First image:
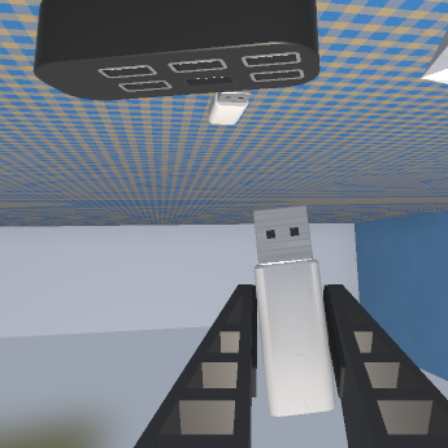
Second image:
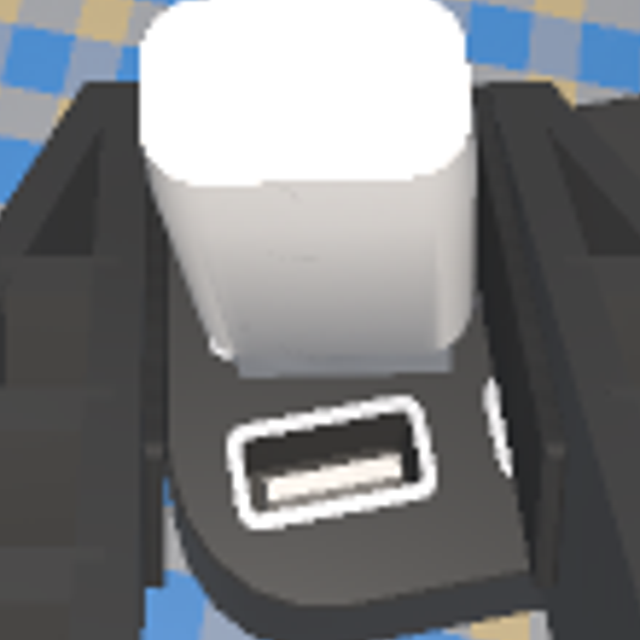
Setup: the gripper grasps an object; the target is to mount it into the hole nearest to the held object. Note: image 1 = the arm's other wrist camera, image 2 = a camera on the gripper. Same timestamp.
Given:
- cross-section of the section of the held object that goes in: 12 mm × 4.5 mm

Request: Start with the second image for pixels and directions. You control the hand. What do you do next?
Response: Swing the object's tail end 5° right, pivoting on its tip. Twist it 10° counterclockwise, as seen from its tail end. Move the object 0.8 mm right and 0.5 mm up in the image. Then guide it straight in.
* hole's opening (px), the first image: (271, 59)
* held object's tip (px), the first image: (279, 208)
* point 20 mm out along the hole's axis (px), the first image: (273, 138)
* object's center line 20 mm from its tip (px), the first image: (289, 300)
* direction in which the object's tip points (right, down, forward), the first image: [-0.11, -0.96, 0.24]
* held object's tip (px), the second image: (343, 333)
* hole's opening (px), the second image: (331, 461)
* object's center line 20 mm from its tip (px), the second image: (326, 232)
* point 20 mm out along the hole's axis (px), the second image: (343, 393)
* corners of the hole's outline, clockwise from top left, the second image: (239, 440), (408, 408), (425, 482), (252, 516)
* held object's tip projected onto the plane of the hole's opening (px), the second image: (320, 469)
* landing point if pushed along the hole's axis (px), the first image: (274, 58)
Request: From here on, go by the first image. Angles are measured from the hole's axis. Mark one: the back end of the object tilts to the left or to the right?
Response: right
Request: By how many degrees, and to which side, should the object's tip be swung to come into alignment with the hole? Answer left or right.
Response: 5 degrees, right
